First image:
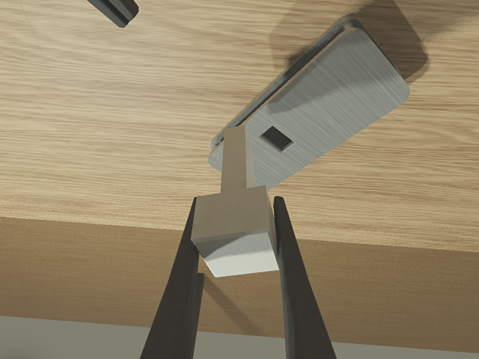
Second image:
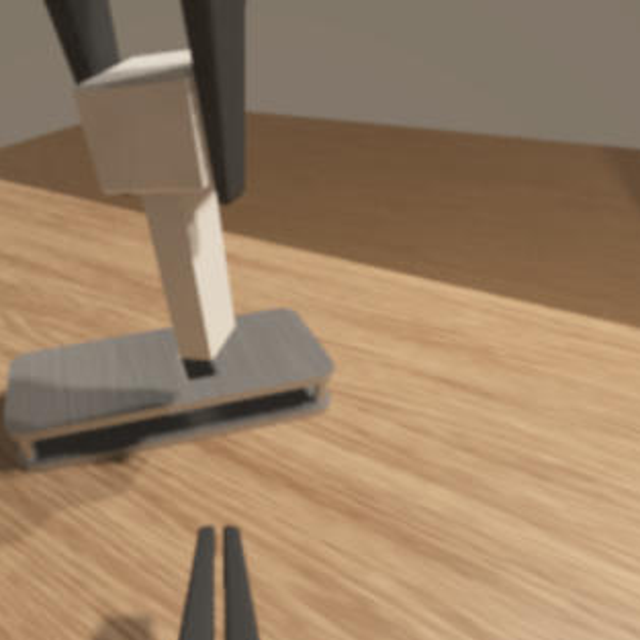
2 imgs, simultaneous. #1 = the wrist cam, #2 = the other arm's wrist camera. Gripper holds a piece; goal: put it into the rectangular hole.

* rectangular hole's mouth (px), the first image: [277, 140]
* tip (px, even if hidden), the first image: [239, 141]
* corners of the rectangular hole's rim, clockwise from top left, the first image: [260, 136], [272, 126], [294, 143], [281, 152]
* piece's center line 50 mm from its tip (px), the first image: [239, 211]
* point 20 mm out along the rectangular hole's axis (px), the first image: [278, 161]
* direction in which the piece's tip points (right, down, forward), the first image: [0.00, -0.70, 0.71]
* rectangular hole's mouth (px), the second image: [197, 363]
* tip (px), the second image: [208, 342]
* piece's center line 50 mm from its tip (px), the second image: [175, 173]
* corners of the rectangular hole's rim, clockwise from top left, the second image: [178, 352], [205, 347], [216, 373], [188, 379]
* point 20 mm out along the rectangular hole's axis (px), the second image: [192, 317]
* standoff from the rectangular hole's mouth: 27 mm
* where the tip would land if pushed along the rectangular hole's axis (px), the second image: [213, 408]
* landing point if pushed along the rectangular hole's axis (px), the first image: [241, 112]
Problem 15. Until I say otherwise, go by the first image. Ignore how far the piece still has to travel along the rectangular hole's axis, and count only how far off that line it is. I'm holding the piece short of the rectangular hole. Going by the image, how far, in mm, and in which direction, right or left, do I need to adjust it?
23 mm, right
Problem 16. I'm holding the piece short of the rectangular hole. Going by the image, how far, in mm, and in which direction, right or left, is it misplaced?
23 mm, left
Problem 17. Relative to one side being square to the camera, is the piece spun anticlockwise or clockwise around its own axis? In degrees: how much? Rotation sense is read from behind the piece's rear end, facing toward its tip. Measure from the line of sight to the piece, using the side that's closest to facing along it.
anticlockwise, 14°
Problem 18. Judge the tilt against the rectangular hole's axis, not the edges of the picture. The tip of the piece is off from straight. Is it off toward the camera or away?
away
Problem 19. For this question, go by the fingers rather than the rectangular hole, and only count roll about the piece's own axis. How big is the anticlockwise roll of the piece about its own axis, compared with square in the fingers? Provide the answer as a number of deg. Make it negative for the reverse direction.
14
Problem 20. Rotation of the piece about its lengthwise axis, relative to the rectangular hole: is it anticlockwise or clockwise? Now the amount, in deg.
clockwise, 36°
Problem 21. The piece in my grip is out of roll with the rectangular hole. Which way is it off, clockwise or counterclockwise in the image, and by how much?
Clockwise, by 36°.
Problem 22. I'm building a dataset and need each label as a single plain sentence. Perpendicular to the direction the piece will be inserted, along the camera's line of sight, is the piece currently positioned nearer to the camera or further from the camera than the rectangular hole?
It is positioned nearer to the camera.
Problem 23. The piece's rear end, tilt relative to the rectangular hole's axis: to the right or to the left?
right
